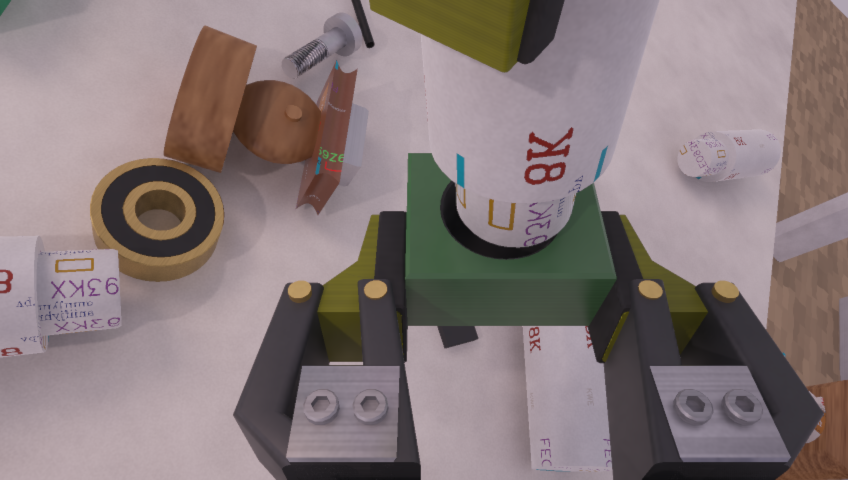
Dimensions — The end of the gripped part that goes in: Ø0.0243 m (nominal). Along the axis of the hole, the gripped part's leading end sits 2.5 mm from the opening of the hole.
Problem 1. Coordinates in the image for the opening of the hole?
(500, 208)
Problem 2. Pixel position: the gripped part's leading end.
(513, 203)
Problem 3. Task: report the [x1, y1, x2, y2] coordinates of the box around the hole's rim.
[443, 165, 559, 256]
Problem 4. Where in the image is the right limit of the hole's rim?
(559, 219)
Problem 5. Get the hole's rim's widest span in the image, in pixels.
117
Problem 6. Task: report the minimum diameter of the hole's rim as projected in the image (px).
91
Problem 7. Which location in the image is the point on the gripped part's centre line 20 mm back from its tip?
(520, 131)
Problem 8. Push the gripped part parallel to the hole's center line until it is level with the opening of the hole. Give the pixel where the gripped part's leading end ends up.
(511, 211)
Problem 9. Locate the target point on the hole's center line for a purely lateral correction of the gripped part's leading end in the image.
(502, 201)
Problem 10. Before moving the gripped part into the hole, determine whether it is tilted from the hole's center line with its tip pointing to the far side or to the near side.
Near side
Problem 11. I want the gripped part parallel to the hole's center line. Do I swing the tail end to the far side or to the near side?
Near side
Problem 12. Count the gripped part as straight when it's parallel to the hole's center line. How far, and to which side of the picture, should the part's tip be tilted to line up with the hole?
5° to the left
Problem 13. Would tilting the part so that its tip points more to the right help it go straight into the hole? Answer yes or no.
no
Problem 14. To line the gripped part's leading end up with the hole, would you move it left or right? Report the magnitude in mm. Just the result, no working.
2 mm left
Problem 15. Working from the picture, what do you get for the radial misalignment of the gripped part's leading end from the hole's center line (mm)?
2
